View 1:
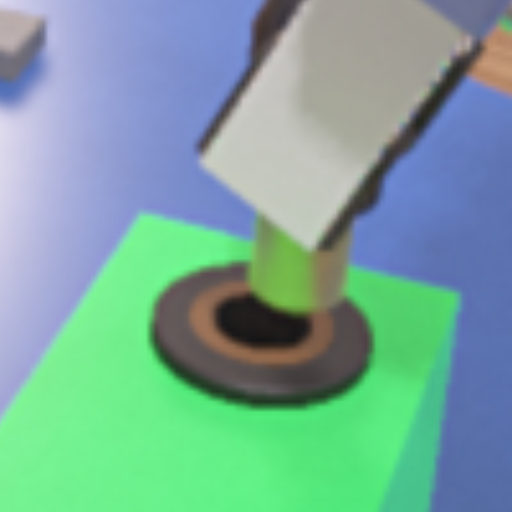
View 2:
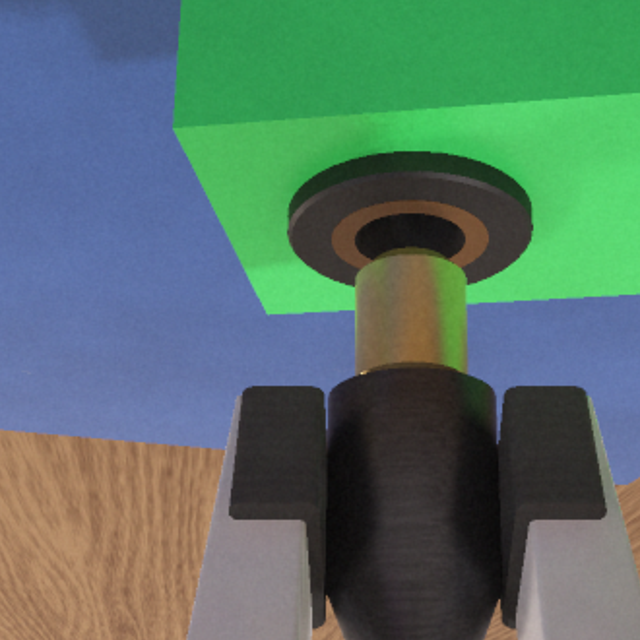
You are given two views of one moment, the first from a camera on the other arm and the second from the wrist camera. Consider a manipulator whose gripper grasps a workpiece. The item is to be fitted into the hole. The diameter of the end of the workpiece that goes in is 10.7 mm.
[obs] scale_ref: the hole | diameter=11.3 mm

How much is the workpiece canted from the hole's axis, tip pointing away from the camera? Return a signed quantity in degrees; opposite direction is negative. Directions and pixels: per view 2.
0
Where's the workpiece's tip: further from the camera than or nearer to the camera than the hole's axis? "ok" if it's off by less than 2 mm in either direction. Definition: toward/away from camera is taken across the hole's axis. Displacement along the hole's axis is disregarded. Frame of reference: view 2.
nearer
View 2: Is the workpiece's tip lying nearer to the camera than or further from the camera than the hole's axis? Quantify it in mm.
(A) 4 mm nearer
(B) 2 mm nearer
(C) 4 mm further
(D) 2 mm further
A
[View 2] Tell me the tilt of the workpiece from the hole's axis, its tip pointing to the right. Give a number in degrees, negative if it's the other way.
0
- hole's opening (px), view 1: (262, 321)
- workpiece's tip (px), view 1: (296, 294)
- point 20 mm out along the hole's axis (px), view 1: (279, 162)
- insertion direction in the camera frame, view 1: [-0.07, 0.94, 0.32]
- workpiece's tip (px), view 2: (410, 266)
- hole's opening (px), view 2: (409, 240)
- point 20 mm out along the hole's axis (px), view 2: (411, 425)
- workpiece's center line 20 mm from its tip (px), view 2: (412, 460)
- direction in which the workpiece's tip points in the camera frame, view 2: [0.00, -0.94, 0.33]
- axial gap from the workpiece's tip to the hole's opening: 5 mm
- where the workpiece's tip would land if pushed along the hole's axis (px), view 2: (410, 223)
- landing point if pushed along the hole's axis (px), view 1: (291, 331)
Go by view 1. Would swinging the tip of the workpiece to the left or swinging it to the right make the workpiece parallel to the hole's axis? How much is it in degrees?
0°
